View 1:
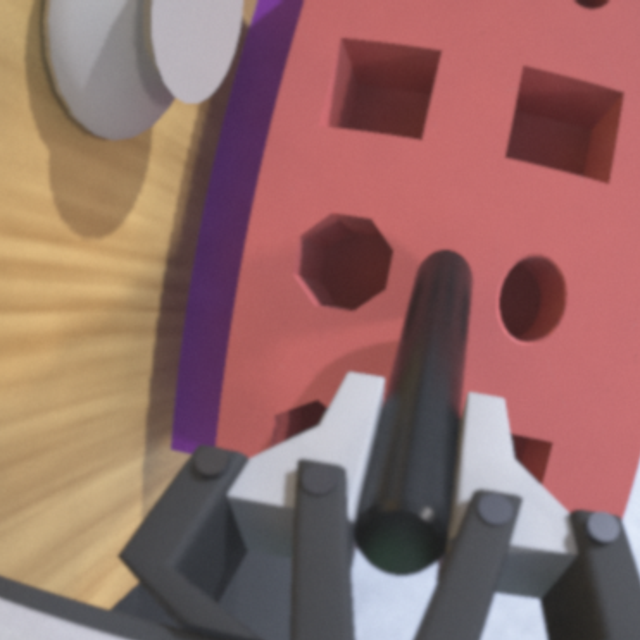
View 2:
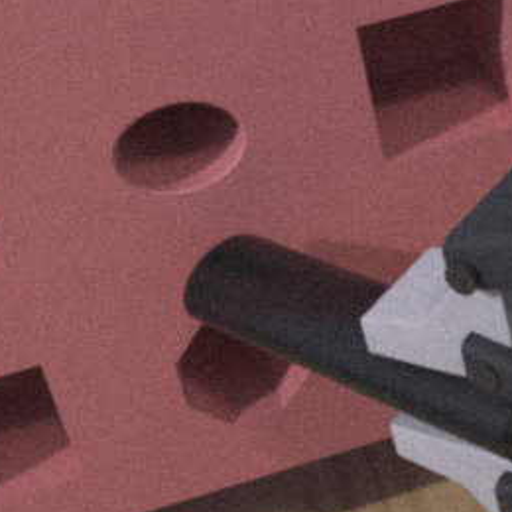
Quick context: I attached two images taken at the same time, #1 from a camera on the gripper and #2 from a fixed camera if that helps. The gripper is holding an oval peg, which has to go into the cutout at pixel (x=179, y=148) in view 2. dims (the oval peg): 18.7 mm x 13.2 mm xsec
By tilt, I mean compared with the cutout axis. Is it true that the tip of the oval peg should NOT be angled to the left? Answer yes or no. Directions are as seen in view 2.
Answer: yes
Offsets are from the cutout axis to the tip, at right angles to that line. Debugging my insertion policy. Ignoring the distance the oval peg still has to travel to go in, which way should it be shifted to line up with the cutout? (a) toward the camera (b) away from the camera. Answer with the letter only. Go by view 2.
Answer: a
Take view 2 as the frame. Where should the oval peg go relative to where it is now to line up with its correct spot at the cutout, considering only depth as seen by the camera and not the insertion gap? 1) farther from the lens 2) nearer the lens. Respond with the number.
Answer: 2
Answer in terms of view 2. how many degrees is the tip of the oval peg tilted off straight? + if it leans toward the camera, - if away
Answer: -4°
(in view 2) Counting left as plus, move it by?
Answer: 3 mm
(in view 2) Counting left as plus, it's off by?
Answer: -3 mm
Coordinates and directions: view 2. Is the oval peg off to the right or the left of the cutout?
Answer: It's off to the right.
